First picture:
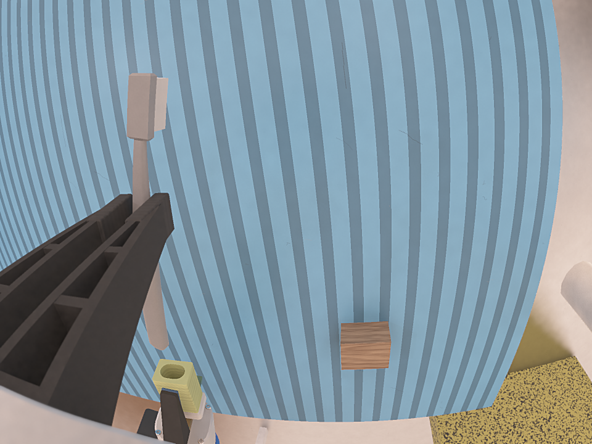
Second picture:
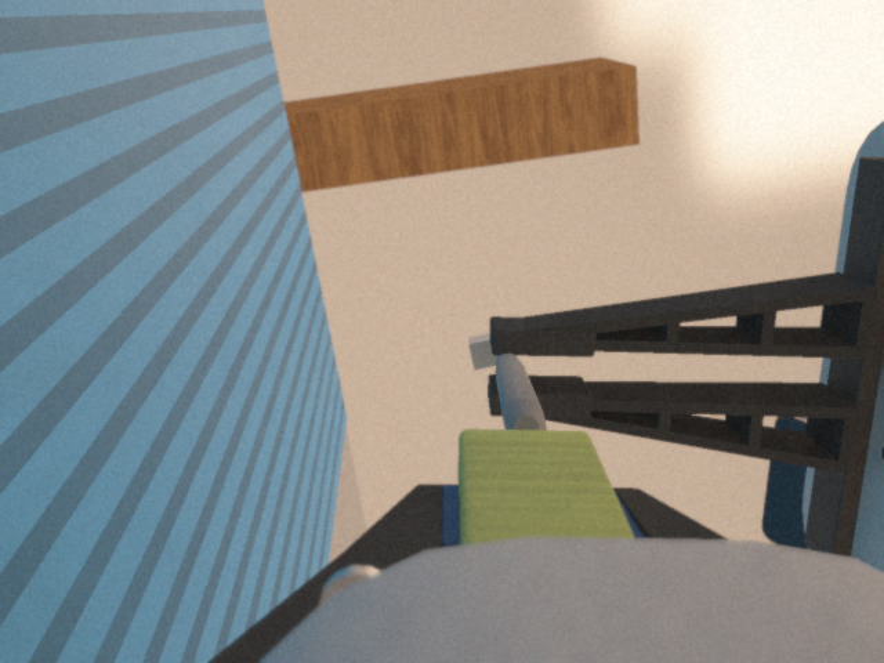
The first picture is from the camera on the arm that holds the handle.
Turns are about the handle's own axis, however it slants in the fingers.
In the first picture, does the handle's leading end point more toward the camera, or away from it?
away

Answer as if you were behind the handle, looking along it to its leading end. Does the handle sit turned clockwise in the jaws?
yes
